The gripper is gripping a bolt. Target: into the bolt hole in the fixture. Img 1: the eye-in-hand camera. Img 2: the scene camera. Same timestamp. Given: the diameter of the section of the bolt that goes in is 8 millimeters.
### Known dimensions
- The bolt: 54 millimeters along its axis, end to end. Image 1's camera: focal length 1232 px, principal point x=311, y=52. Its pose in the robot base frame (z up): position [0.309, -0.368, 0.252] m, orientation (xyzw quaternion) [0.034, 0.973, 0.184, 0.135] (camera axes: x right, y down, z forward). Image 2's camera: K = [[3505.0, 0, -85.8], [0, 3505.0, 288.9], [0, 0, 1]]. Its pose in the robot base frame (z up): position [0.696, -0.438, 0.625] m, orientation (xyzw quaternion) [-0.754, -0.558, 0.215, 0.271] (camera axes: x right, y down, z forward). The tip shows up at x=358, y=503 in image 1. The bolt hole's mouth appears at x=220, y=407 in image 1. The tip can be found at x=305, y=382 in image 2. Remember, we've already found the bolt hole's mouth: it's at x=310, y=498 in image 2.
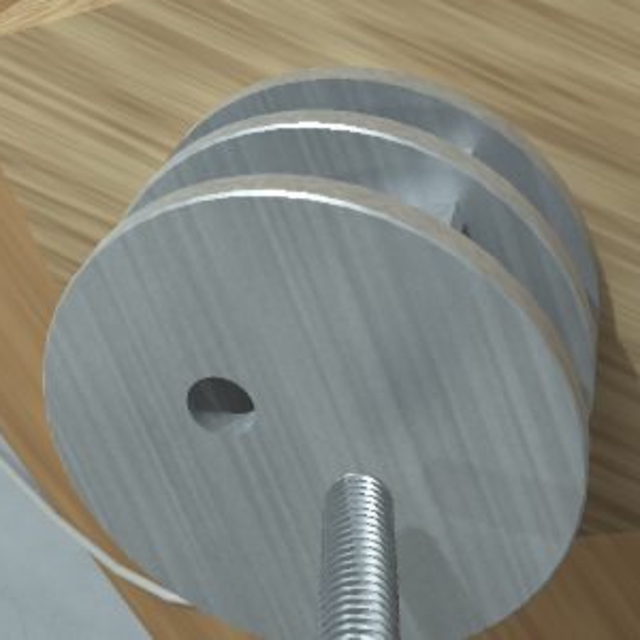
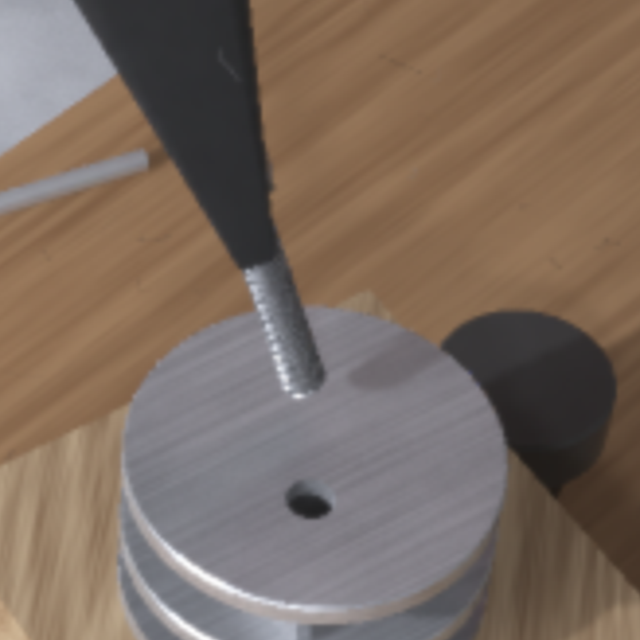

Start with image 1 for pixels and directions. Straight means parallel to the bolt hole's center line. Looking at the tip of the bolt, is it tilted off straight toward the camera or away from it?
Away

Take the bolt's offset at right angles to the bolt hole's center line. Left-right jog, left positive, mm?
19.0 mm

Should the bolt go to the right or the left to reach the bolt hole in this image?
The left
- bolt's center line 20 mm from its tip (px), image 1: x=358, y=604
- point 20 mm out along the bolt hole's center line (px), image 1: x=161, y=524
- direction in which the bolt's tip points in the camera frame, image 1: [0.04, -0.12, 0.99]
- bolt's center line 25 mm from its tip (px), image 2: x=269, y=278
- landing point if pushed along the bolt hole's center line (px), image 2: x=302, y=412
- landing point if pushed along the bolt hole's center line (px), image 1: x=373, y=454

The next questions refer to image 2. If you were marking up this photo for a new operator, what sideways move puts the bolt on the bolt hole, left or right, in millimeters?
Right, 3.0 mm

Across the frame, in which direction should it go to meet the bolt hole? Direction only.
right

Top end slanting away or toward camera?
away
